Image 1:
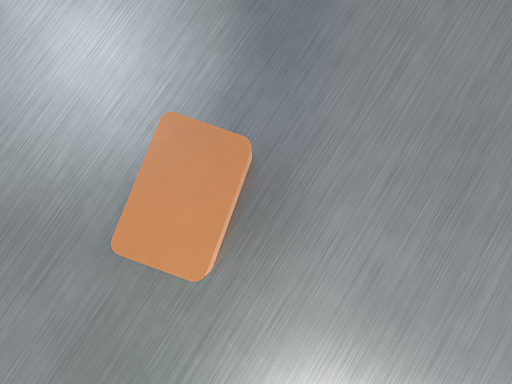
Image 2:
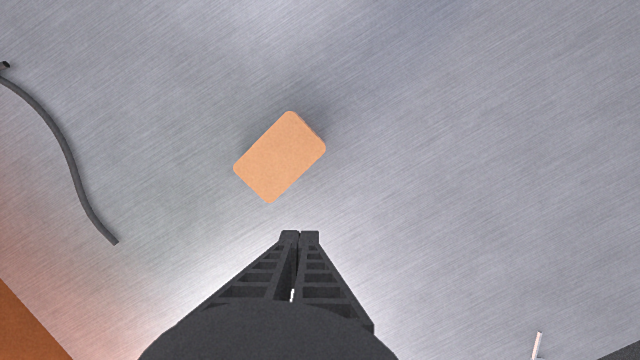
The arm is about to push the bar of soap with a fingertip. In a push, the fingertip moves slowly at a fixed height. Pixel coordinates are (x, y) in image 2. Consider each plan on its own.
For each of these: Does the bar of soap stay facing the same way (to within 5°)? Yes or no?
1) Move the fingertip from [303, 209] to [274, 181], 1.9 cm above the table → No
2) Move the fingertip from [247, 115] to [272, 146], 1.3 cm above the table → Yes
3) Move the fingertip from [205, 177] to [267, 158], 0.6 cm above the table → Yes
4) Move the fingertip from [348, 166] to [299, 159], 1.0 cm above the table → No
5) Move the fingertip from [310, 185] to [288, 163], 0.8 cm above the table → Yes
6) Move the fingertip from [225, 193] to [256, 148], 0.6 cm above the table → No
